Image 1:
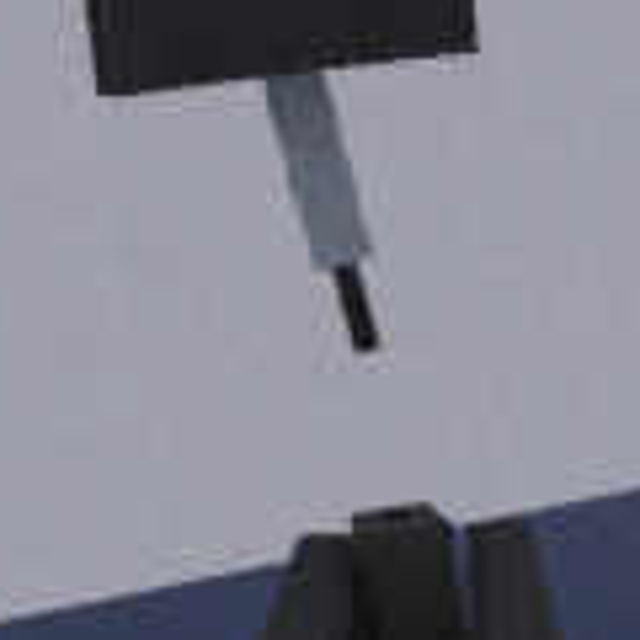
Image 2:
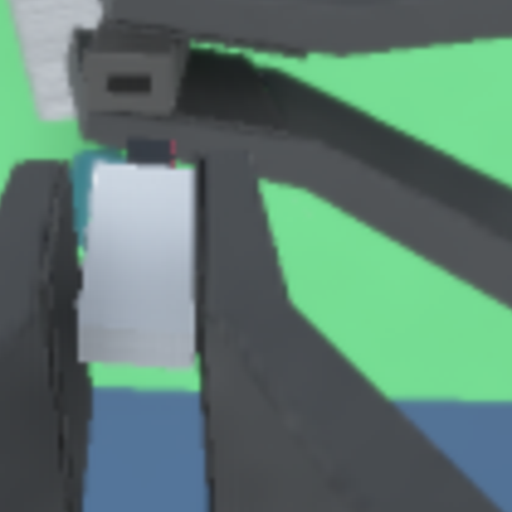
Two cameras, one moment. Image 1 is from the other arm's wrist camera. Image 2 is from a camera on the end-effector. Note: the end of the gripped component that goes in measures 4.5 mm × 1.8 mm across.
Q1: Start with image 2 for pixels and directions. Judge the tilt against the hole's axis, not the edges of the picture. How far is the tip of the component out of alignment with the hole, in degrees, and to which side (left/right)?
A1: 6 degrees, left

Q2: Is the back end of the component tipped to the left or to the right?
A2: right

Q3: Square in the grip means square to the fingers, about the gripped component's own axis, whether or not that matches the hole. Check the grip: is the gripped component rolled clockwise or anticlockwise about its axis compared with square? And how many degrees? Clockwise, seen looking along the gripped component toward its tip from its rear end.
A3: Clockwise, 8 degrees
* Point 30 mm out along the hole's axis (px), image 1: [345, 102]
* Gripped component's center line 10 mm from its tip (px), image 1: [327, 209]

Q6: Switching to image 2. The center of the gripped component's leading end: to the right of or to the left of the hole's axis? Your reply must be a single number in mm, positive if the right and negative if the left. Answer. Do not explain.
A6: 4.0

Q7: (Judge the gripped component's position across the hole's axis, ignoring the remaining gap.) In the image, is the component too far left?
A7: No
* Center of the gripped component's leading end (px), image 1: [366, 347]
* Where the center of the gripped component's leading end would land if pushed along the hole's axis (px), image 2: [165, 96]
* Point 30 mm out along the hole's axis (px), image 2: [83, 212]
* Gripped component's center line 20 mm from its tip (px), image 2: [141, 272]
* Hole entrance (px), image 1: [398, 515]
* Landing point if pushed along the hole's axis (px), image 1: [390, 526]
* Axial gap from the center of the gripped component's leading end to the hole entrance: 12.8 mm
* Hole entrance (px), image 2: [128, 84]
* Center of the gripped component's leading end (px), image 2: [151, 146]

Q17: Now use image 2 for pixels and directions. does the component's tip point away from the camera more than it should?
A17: no

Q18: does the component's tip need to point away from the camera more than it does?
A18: yes
